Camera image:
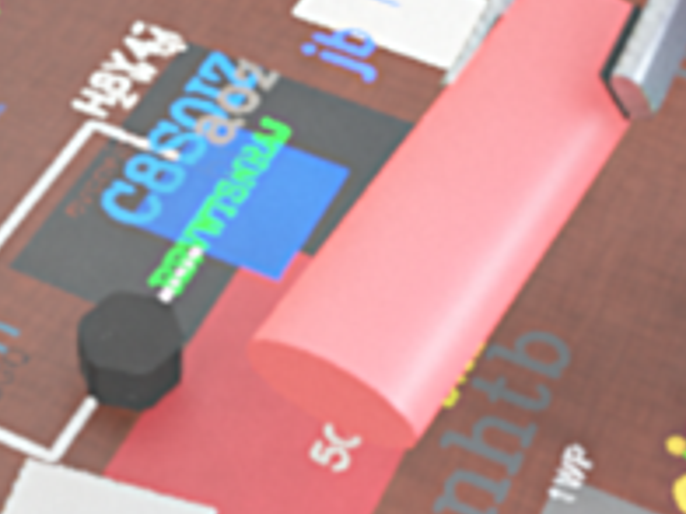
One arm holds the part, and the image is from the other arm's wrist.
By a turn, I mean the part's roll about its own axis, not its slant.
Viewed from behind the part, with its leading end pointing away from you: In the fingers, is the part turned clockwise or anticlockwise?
anticlockwise

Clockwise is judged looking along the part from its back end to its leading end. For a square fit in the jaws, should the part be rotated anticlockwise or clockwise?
clockwise

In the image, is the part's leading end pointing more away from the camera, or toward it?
toward
